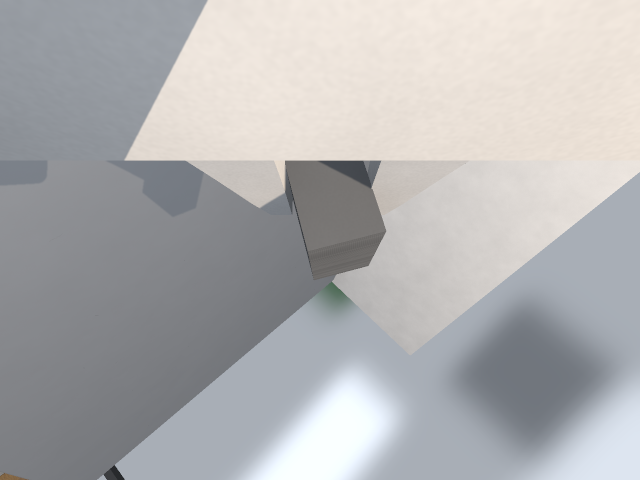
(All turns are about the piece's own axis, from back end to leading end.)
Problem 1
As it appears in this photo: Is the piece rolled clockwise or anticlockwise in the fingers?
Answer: anticlockwise

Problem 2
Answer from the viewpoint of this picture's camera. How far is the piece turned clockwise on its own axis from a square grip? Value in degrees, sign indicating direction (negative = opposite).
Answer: -15

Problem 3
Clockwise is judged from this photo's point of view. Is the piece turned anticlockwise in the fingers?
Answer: yes
